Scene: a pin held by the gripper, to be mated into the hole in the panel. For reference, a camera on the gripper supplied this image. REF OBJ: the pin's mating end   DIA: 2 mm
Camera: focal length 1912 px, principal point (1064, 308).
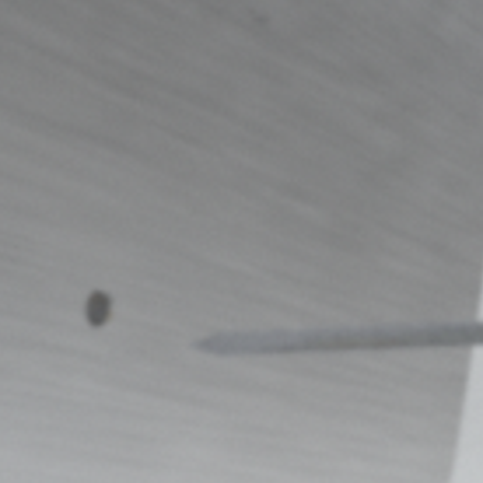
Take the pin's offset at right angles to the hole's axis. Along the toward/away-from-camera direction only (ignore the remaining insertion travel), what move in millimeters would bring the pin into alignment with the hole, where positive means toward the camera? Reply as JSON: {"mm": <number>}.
{"mm": 1}

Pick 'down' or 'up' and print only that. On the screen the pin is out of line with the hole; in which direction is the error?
down

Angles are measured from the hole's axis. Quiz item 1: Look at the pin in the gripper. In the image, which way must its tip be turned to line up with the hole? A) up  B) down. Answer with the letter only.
A

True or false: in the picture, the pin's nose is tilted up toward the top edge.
False
